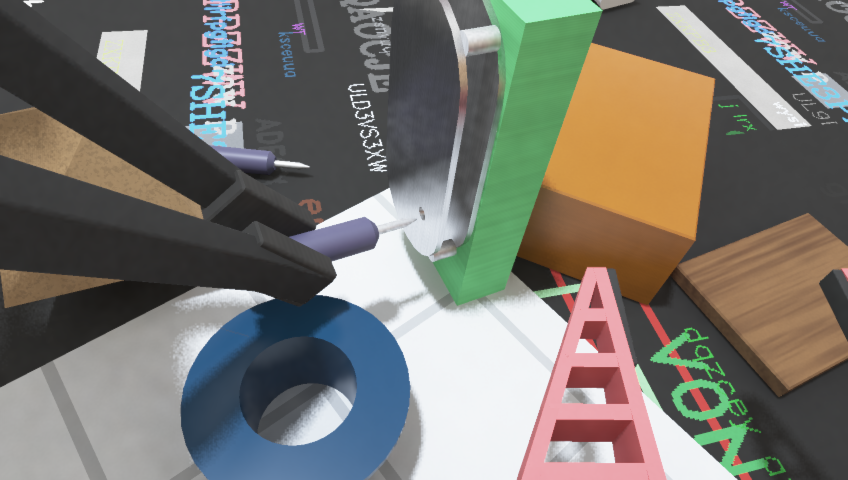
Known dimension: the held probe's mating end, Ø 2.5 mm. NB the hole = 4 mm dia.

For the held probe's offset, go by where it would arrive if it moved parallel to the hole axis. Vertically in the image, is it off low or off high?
Low
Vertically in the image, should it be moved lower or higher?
Higher
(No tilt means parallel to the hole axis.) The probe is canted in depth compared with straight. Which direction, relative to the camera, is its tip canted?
Away from the camera
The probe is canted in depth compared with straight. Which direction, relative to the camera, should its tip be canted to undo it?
Toward the camera
